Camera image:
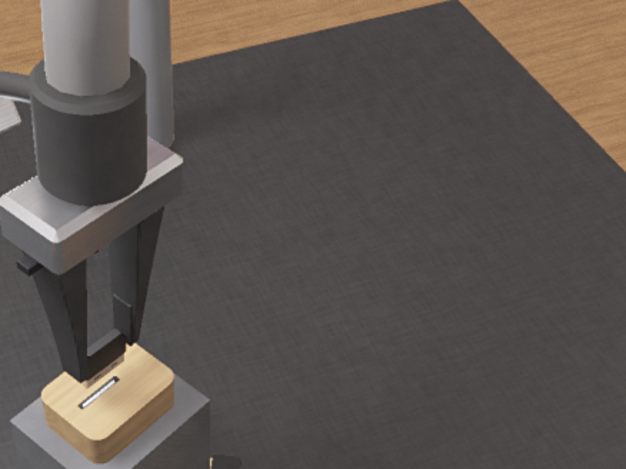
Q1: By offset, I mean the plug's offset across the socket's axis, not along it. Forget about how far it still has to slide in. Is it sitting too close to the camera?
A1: No
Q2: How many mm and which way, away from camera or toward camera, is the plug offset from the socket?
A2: 6.6 mm away from the camera.
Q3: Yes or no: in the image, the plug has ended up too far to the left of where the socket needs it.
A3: No
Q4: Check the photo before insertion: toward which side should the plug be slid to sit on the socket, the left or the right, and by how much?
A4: The left, 4.3 mm
